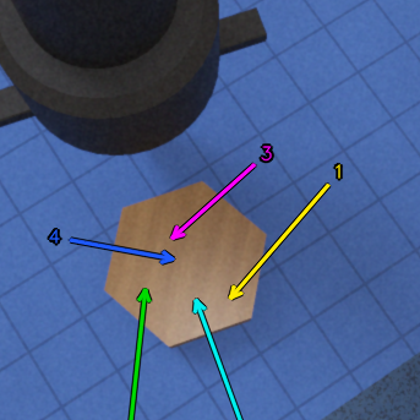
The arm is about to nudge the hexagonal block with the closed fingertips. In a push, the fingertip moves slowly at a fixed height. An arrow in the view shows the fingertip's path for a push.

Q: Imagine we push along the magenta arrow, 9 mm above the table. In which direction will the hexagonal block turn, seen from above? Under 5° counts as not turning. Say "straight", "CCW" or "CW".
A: CCW
